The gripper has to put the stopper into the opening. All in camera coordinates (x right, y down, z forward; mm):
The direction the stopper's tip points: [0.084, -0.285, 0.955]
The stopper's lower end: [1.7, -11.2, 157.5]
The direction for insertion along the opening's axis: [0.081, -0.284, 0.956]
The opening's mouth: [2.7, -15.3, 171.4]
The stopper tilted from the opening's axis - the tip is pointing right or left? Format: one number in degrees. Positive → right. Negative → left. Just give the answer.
0
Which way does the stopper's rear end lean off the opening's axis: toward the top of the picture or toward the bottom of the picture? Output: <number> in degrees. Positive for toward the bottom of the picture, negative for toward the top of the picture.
0
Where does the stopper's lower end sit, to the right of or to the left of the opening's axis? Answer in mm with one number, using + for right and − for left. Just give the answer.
0
